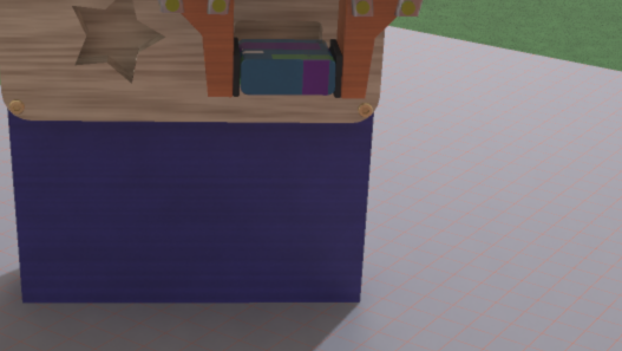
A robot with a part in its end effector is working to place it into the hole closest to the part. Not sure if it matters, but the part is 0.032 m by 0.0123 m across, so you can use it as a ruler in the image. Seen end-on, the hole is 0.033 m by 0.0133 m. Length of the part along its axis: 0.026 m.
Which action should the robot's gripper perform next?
It's lined up and straight, so slide it straight in.
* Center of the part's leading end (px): (282, 56)
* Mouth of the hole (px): (278, 38)
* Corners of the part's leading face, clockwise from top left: (237, 38), (327, 39), (325, 73), (236, 72)
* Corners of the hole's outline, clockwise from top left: (234, 20), (323, 21), (321, 56), (233, 55)
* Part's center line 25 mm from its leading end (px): (287, 76)
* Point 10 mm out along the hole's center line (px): (280, 45)
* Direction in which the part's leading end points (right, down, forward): [-0.07, -0.47, 0.88]
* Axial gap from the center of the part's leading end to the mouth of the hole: 23.7 mm
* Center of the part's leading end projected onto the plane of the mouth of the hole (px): (277, 38)
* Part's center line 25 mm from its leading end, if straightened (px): (287, 76)
